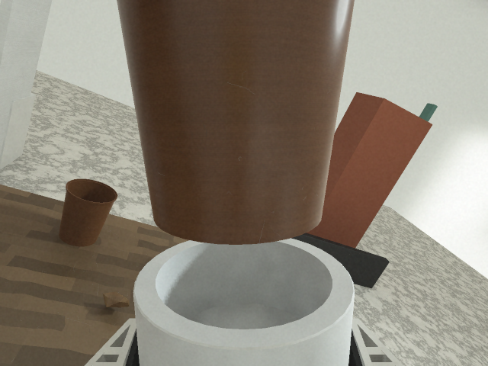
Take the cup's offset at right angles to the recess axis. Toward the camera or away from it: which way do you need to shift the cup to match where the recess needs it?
Away
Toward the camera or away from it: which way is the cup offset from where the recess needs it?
Toward
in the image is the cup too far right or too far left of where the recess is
too far left
